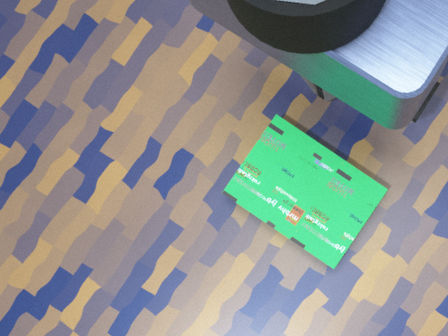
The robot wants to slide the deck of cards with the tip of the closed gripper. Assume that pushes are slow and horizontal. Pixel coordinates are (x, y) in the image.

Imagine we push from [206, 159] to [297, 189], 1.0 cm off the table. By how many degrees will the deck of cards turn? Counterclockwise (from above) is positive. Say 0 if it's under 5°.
0
